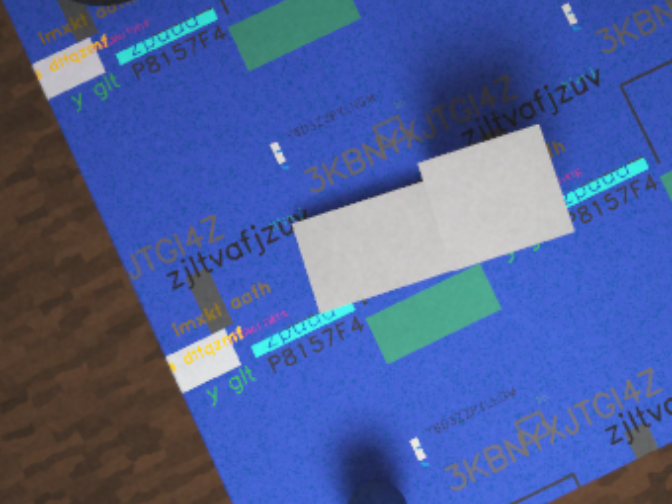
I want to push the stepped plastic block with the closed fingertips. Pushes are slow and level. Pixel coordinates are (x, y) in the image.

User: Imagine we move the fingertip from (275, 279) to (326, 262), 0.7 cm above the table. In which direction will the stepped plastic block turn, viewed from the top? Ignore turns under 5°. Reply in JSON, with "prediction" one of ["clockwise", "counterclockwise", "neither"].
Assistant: {"prediction": "neither"}
